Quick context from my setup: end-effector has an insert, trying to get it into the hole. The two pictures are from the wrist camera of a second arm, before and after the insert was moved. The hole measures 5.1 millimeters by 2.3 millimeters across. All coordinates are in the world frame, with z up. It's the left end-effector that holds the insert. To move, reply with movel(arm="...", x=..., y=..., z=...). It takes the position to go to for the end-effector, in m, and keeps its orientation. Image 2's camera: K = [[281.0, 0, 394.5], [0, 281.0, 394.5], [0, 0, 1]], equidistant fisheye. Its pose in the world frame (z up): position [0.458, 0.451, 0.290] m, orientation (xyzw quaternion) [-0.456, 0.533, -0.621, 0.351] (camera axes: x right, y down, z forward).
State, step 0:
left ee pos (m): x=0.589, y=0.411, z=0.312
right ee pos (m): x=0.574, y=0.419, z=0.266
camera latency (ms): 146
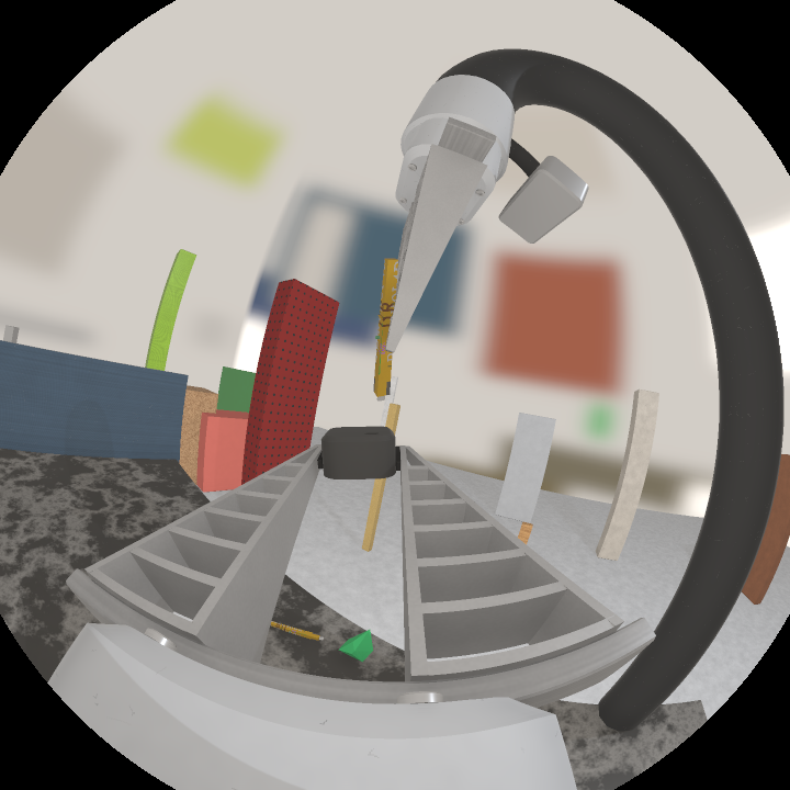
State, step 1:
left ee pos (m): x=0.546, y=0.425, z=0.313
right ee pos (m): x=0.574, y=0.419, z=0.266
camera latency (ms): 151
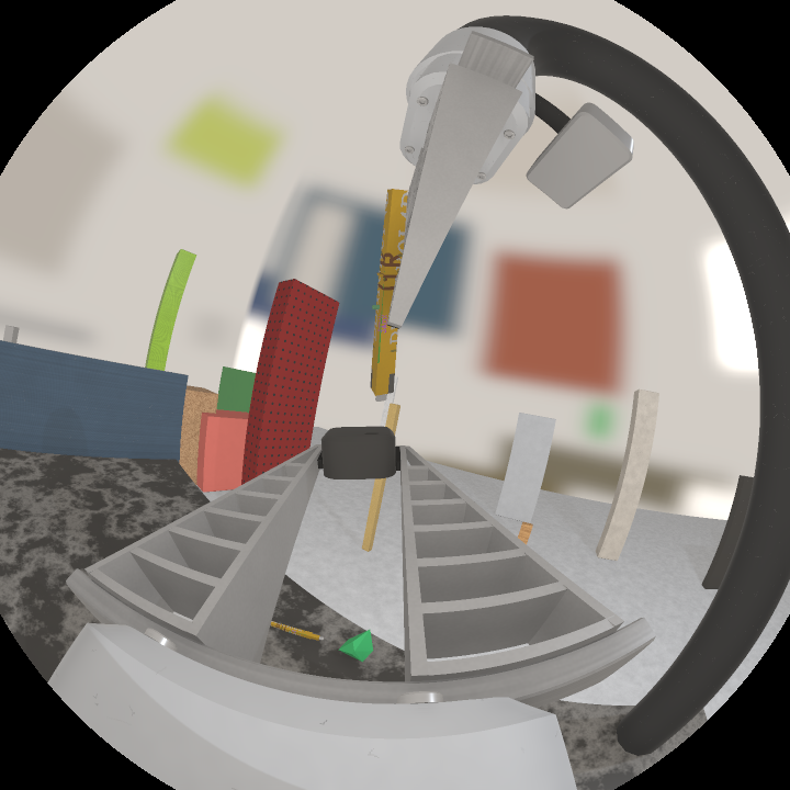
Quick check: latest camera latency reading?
151 ms
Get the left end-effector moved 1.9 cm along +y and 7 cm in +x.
movel(arm="left", x=0.616, y=0.444, z=0.313)
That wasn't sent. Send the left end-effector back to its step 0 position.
movel(arm="left", x=0.589, y=0.411, z=0.312)
